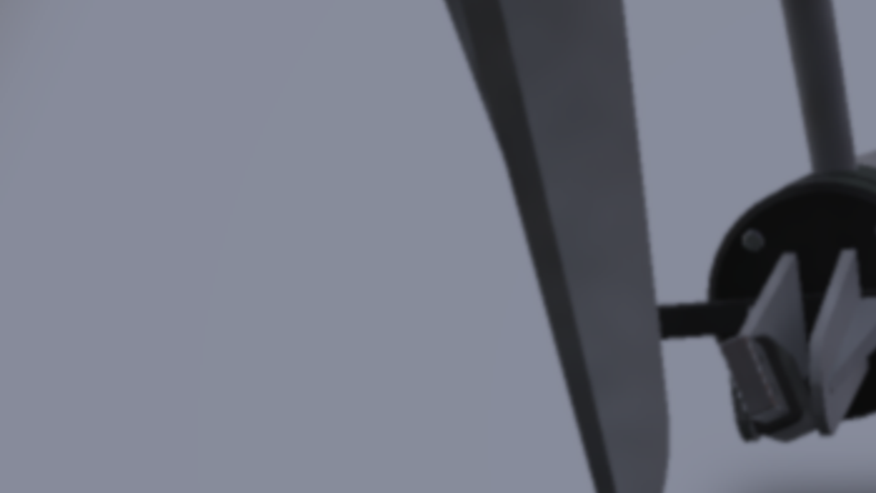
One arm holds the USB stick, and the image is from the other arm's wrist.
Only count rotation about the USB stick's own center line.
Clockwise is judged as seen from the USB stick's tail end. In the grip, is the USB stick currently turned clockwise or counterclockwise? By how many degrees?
clockwise, 19 degrees
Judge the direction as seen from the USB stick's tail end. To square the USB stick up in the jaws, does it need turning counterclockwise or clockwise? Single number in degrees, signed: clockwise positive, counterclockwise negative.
-19
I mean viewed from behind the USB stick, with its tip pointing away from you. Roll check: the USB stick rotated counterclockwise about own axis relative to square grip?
no
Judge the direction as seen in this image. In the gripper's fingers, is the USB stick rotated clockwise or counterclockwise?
counterclockwise
